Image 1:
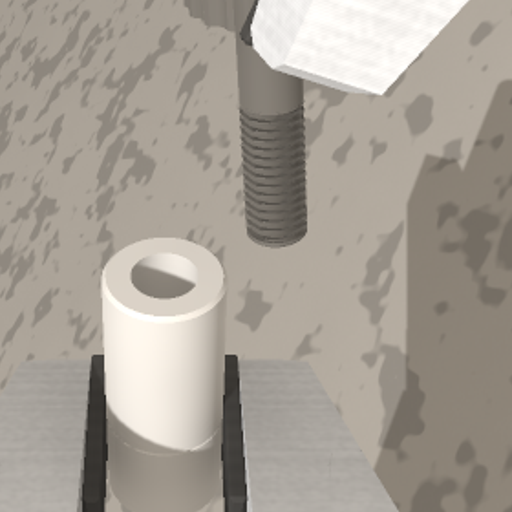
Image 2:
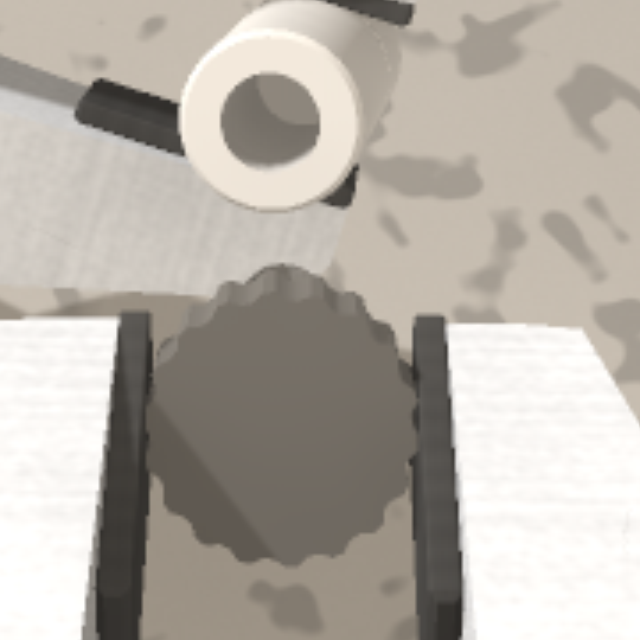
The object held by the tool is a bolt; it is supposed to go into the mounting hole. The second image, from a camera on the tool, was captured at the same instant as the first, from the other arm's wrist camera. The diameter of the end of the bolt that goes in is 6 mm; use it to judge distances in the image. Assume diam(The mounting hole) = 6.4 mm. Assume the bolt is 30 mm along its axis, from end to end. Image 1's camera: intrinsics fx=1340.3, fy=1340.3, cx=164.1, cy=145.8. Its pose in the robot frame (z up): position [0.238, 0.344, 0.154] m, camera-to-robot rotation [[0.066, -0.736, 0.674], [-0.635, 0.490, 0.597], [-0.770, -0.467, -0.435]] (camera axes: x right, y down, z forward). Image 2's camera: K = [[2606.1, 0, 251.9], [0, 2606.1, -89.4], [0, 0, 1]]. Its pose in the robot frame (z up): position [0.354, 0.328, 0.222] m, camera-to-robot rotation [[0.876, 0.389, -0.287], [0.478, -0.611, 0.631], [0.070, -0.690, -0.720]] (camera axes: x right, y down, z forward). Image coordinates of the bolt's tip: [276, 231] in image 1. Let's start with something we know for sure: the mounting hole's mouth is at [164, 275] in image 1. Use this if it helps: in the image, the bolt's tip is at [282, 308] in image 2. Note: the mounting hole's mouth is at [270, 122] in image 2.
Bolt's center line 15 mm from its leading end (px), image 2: [281, 363]
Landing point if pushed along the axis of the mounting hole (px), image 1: [275, 244]
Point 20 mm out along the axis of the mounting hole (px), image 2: [221, 185]
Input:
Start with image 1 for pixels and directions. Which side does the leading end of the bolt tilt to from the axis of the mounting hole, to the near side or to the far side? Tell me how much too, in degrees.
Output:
Near side, 6°
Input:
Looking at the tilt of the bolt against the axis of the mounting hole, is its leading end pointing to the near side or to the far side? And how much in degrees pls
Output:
Near side, 6°
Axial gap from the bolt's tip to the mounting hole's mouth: 1.7 mm
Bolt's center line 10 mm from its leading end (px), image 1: [272, 140]
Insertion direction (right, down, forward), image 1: [0.00, 0.81, 0.59]
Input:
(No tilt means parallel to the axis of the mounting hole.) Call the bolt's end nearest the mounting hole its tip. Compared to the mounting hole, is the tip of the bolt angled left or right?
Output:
Right.
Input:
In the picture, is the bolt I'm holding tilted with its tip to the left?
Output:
No
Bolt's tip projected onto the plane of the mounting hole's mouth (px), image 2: [285, 302]
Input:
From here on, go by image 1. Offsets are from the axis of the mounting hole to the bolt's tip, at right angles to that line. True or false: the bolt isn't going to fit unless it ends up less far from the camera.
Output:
True
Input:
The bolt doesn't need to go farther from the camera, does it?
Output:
No, it doesn't.
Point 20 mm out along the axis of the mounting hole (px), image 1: [164, 97]
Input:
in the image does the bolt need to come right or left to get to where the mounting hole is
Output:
left
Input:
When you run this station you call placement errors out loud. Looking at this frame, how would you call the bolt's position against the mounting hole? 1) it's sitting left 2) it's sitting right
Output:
2
